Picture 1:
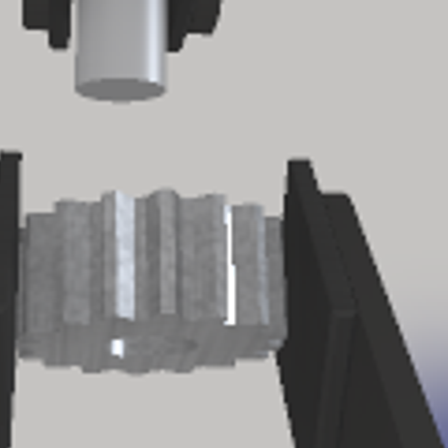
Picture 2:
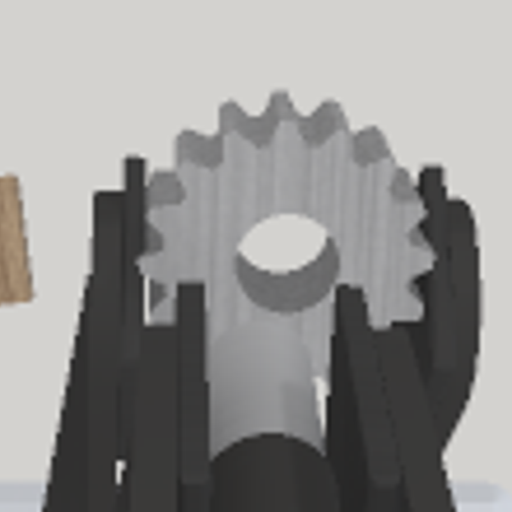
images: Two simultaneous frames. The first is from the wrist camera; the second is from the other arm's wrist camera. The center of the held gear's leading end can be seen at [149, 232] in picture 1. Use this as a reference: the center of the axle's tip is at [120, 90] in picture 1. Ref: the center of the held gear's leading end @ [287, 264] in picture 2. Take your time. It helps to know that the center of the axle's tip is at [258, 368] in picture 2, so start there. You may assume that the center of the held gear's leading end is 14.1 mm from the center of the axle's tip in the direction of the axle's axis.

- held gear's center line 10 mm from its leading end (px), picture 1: [150, 328]
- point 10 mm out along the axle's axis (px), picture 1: [120, 186]
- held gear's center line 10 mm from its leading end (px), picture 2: [281, 231]
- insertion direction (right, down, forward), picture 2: [0.10, 0.40, -0.91]
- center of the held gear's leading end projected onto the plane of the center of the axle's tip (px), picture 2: [296, 337]
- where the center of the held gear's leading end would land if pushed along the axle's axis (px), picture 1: [149, 98]

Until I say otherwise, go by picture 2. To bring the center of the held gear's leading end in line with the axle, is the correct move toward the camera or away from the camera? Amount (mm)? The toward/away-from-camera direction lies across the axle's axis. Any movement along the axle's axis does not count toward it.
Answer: away, 2.6 mm

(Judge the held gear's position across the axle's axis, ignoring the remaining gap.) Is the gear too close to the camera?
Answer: Yes.

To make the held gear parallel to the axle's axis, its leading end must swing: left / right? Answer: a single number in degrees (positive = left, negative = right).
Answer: +1

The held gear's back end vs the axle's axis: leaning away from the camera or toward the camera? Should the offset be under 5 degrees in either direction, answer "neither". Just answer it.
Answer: away

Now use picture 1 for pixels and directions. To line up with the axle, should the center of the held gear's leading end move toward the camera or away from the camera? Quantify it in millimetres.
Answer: toward, 3.3 mm

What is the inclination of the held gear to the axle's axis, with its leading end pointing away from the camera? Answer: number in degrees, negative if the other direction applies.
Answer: +8

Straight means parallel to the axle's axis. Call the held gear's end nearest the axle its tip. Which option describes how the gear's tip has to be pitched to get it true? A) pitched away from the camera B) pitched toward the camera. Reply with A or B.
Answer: B
